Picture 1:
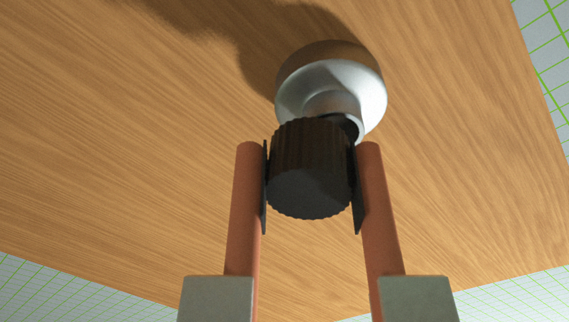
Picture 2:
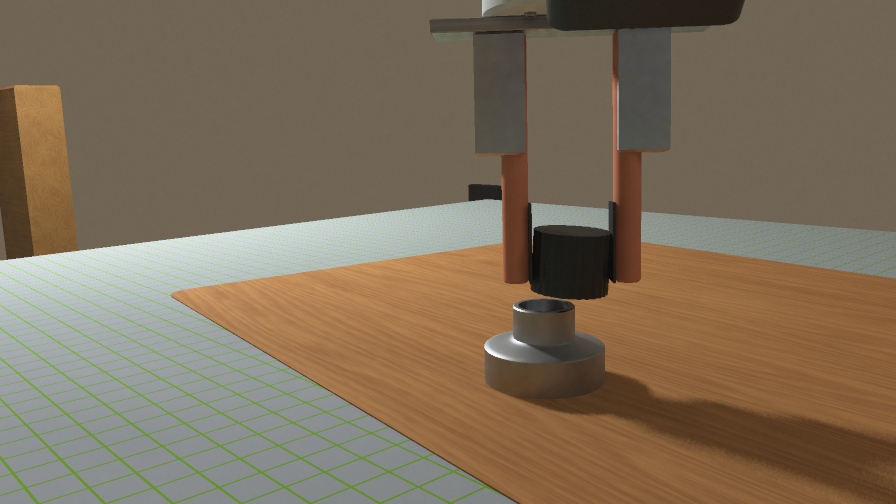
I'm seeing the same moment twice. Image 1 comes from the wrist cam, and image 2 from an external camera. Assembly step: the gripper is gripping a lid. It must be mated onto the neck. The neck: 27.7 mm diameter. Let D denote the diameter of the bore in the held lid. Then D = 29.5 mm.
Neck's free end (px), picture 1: [333, 134]
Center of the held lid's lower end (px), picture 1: [309, 145]
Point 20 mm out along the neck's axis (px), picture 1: [338, 169]
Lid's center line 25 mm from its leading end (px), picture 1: [308, 192]
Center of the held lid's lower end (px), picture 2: [568, 290]
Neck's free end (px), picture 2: [543, 305]
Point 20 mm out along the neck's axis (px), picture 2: [543, 261]
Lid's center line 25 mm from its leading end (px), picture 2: [572, 235]
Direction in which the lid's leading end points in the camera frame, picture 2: [-0.04, 0.98, 0.17]
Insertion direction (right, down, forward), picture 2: [0.03, 0.99, 0.17]
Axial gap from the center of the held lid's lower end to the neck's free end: 6.3 mm
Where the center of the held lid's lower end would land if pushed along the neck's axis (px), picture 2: [568, 304]
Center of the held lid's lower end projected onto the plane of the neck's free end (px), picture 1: [308, 135]
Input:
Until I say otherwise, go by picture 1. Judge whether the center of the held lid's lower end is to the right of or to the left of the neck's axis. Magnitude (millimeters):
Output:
Left, 11.1 mm
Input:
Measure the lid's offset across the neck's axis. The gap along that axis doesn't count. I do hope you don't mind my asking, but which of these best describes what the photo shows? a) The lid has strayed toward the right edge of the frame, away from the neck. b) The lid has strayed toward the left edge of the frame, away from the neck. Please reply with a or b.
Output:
b
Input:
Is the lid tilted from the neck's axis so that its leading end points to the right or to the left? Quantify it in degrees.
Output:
Right, 3.8°
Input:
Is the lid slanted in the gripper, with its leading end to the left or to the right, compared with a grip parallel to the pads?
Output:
Right
